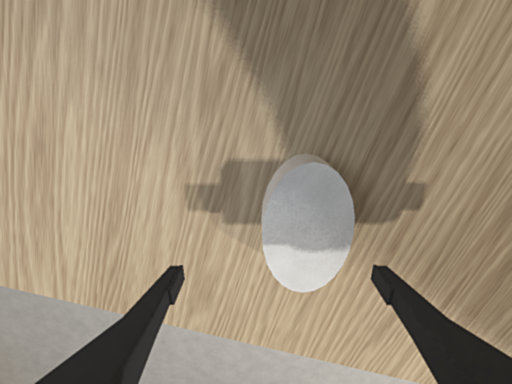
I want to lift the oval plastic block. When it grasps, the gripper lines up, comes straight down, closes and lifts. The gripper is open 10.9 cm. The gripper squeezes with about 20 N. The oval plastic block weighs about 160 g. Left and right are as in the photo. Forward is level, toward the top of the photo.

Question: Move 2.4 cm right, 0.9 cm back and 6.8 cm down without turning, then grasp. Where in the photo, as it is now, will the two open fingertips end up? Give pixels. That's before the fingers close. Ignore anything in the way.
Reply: (235, 229) and (364, 229)

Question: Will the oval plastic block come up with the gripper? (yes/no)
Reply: yes

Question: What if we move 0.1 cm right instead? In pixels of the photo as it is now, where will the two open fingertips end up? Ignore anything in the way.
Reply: (185, 271) and (372, 271)

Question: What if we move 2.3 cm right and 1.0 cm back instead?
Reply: (224, 286) and (407, 286)

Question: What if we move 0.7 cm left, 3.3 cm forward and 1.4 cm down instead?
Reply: (174, 210) and (359, 209)

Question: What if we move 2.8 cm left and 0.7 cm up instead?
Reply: (130, 279) and (325, 279)

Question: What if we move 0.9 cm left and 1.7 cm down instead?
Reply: (178, 255) and (346, 254)

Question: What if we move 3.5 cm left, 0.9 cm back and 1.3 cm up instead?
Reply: (117, 299) and (314, 299)

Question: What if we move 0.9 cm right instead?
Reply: (198, 271) and (386, 271)
